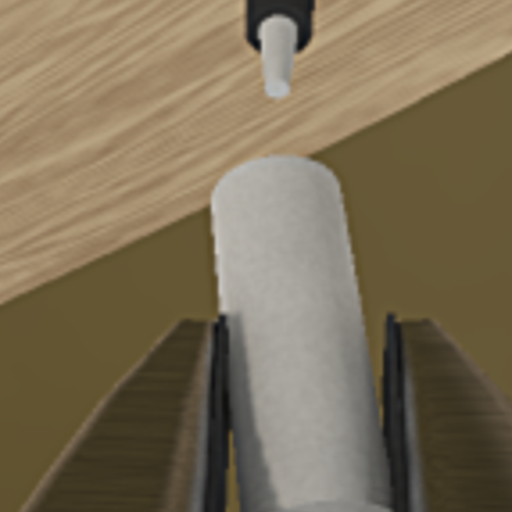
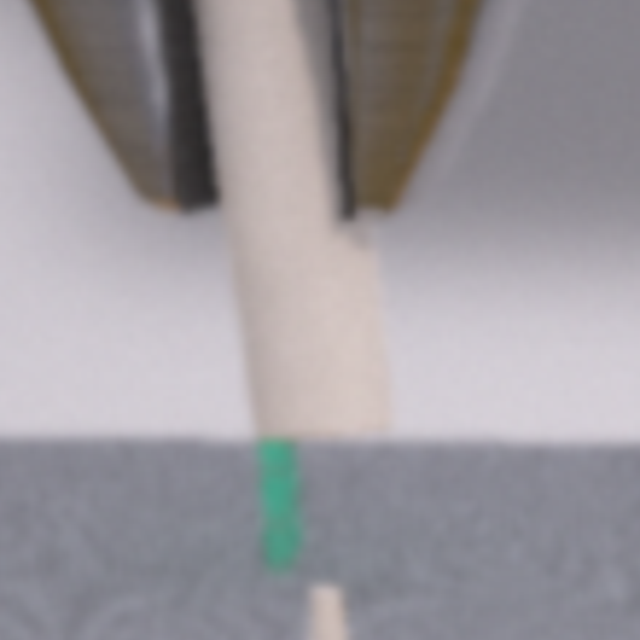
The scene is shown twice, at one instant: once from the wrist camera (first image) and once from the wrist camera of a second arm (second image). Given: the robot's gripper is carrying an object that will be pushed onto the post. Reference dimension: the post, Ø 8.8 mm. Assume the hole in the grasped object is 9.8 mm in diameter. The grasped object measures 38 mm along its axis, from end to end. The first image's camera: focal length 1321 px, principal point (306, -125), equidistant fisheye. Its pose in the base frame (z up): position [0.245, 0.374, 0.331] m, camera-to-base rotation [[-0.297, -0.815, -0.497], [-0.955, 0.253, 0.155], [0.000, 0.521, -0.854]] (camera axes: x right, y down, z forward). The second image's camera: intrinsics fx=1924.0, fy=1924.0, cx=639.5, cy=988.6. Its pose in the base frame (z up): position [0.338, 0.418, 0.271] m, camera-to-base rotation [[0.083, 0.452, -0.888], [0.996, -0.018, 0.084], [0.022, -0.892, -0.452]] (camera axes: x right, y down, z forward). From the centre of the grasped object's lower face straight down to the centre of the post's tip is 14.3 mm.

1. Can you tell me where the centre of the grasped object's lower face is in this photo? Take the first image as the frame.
(275, 195)
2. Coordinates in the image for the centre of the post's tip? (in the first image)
(277, 88)
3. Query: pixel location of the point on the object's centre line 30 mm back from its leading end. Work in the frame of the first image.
(310, 455)
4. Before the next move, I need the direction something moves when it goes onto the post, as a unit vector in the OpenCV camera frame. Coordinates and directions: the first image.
[0.00, -0.52, 0.85]
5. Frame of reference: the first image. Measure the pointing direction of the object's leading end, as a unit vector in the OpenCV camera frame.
[-0.11, -0.59, 0.80]
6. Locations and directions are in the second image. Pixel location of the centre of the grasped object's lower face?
(324, 431)
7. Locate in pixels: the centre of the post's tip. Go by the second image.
(325, 590)
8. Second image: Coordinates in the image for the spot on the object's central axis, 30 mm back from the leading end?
(281, 75)
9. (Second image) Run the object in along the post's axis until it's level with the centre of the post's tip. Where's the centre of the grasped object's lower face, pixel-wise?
(332, 584)
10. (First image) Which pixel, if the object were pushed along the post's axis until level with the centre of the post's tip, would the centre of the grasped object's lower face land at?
(278, 103)
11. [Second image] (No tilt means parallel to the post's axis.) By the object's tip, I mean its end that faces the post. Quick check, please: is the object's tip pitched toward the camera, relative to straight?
Yes
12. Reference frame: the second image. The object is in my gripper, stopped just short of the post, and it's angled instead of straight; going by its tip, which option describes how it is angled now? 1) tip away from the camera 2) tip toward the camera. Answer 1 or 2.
2
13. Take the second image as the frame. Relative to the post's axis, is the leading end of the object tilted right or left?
right
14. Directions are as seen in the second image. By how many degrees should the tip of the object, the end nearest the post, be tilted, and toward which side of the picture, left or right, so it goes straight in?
4° to the left
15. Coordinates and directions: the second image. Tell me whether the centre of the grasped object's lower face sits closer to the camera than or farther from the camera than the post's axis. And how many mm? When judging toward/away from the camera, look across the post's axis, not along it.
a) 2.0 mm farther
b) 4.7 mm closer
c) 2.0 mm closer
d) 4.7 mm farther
a
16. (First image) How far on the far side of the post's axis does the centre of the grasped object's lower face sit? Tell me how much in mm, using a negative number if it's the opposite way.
2.1
